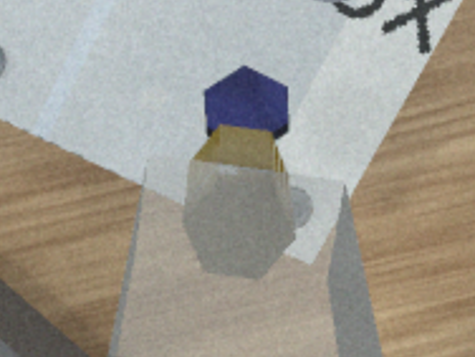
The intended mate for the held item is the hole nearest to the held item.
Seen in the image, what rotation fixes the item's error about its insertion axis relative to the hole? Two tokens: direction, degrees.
clockwise 19

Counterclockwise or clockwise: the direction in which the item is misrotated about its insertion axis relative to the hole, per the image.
counterclockwise

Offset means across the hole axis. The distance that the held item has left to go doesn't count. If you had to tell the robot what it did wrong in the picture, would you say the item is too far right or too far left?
I'd say it's too far left.

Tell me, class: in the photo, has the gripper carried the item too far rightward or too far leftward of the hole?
It has carried it too far leftward.

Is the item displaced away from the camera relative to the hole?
No
